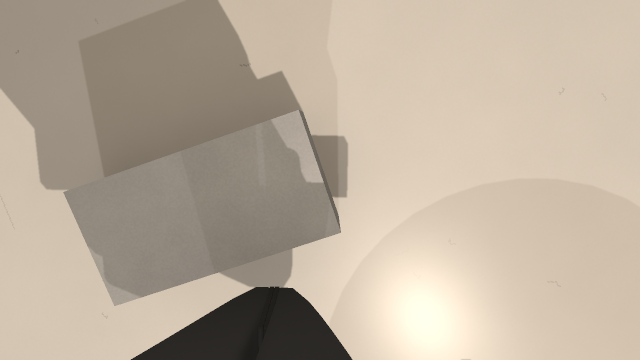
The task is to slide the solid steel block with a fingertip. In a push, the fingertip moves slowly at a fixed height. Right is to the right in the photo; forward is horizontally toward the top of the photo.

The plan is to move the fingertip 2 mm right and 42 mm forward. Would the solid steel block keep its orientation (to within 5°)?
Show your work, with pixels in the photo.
The push goes from (274, 306) to (277, 194).
In the photo, it goes mostly up.
The center of mass is at (213, 204).
The push's line passes right of the center of mass.
Pushing up, right of the center of mass, turns it counterclockwise.
Answer: No.
